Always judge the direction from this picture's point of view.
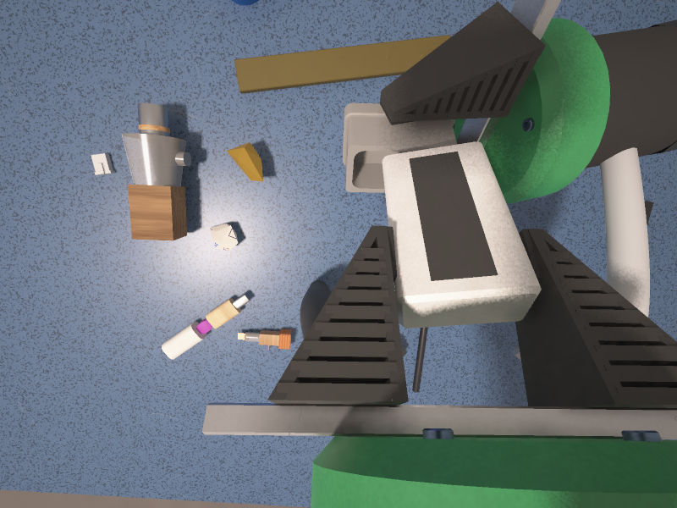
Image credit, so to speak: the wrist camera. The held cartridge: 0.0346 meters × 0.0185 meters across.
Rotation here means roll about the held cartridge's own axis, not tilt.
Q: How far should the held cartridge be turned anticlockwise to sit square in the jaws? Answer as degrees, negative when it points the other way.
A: -13

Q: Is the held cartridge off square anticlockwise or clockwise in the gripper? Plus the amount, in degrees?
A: 13° anticlockwise
